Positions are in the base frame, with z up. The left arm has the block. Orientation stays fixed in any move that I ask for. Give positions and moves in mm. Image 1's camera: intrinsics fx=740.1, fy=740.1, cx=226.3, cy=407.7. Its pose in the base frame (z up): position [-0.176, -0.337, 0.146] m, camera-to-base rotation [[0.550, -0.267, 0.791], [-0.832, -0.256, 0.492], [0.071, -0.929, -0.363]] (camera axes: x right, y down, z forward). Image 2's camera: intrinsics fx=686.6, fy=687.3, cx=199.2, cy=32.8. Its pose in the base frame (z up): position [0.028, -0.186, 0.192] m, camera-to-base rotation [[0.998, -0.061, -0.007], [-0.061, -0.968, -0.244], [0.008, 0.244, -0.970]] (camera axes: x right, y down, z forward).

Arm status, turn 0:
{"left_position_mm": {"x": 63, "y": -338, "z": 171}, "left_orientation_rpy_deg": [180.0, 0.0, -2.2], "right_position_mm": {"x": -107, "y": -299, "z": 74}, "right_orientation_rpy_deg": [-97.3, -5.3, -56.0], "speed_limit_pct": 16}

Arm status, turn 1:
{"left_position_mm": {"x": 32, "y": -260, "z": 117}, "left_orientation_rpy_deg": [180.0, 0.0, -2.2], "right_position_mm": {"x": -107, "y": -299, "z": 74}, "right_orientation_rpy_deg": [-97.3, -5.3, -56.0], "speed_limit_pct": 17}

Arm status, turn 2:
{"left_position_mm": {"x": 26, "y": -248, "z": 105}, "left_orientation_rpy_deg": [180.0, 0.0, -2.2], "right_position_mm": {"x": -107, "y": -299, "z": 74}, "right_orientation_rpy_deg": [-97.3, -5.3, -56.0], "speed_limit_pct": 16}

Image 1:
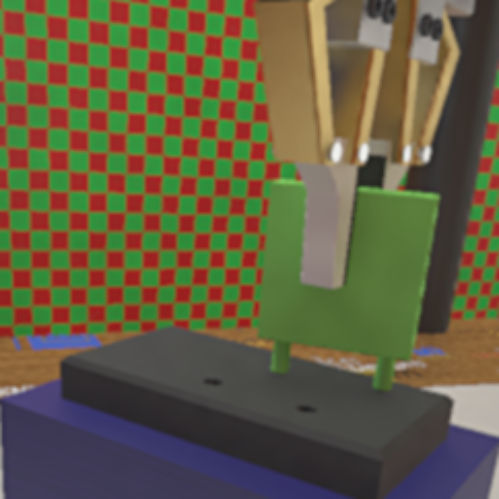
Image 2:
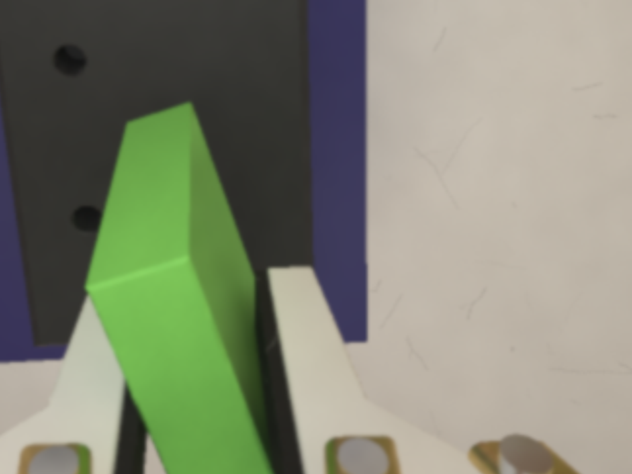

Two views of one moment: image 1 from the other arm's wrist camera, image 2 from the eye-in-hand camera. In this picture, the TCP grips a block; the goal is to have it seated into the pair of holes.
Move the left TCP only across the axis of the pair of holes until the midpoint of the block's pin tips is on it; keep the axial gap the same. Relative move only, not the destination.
{"x": -23, "y": 12, "z": 0}

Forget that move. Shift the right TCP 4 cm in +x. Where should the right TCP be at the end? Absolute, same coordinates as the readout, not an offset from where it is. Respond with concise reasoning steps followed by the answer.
Now at {"x": -107, "y": -299, "z": 74}
Move by {"x": 40, "y": 0, "z": 0}
x: -107 + 40 = -67
y: -299 + 0 = -299
z: 74 + 0 = 74
So: {"x": -67, "y": -299, "z": 74}
